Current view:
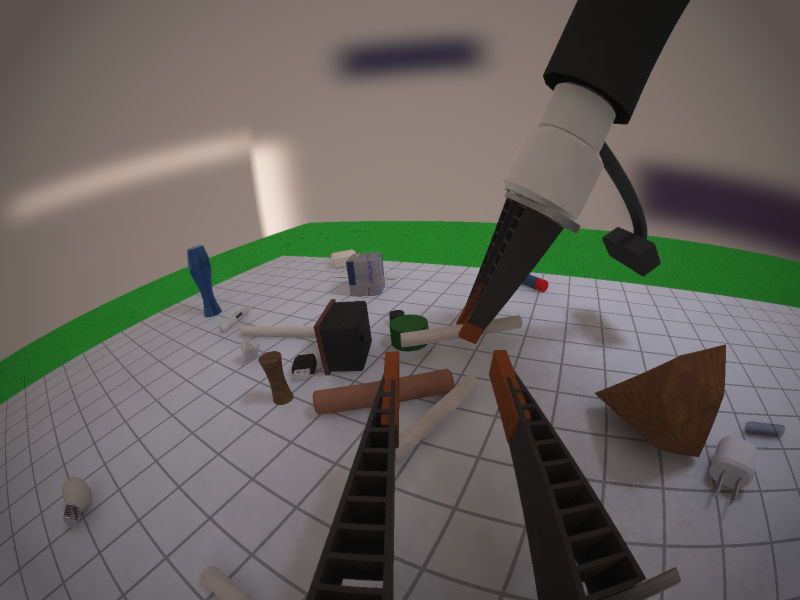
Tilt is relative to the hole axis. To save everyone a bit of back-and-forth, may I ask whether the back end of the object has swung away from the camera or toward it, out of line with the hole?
Away
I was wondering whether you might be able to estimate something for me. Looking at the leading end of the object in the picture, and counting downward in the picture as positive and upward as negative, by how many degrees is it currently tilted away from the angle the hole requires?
+6°
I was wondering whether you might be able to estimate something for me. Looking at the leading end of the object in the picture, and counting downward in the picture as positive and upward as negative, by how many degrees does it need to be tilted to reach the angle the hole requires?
-6°
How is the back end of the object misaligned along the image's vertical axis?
Tilted up
